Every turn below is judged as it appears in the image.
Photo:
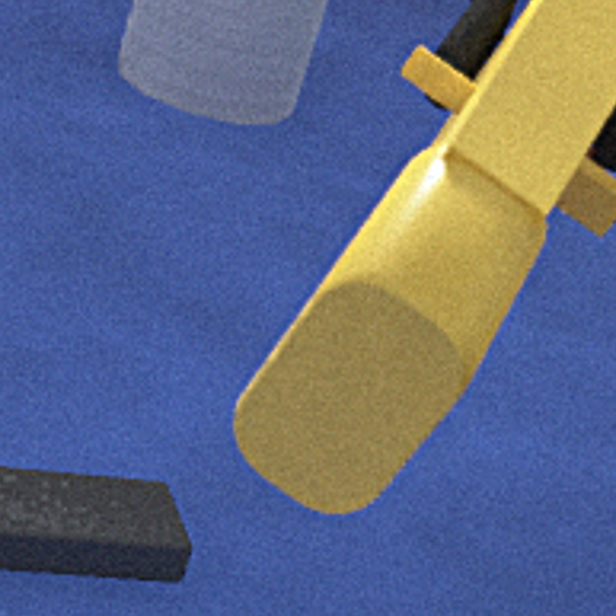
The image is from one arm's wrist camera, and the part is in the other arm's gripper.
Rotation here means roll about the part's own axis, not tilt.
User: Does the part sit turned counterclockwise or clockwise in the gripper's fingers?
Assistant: Clockwise
